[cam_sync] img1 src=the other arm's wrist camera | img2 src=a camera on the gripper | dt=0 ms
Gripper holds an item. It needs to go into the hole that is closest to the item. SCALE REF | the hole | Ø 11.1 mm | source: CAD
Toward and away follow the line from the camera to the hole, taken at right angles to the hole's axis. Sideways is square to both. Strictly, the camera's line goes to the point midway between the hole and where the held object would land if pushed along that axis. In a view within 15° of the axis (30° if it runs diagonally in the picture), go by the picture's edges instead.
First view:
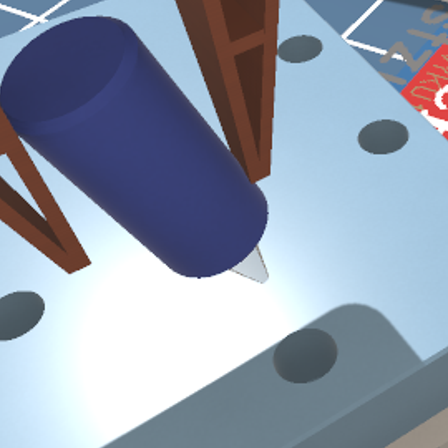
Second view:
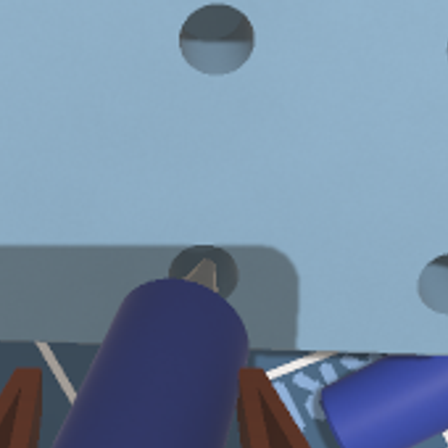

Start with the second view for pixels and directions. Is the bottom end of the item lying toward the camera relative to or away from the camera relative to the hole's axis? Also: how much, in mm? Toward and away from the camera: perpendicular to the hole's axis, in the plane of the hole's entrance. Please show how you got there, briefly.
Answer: The second view: tip at (207, 265), hole at (203, 275)
The first view: tip at (263, 278), hole at (305, 355)
Let g be the gap along the axis, d the offset away from the second view's camera, and s the offset to the right in the second view
s ≈ 0.8 mm
In the second view it looks -1.4 mm out along the axis: 0.53 g + 0.85 d = -1.4
In the first view it looks 14.4 mm out along the axis: 0.57 g - 0.77 d + 0.29 s = 14.4
Solving: g = 12.3 mm, d = -9.3 mm
=> Toward, 9.3 mm

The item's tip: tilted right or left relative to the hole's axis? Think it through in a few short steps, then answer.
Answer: Tip at (207, 265)
30 mm back along its center line: (156, 404)
If it were straight, that would be at (223, 405)
The difference has a component of 66.5 px left
At about 8.67 px/mm, that's 66.5 / 8.67 = 7.7 mm
Its back end leans asin(7.7 / 30) = 15° that way, so its tip points right
=> Right
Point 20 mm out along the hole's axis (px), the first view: (281, 284)
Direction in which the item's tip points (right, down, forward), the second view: [0.27, -0.30, 0.92]
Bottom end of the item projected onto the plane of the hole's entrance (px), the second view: (203, 222)
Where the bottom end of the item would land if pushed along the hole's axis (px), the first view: (278, 320)

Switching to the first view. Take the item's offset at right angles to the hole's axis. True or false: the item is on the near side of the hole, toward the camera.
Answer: False

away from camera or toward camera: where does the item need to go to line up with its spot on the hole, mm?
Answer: toward camera, 9.0 mm

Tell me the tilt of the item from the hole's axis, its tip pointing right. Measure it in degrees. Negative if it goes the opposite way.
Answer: 14

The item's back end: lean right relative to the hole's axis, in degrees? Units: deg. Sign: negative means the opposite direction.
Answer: -14
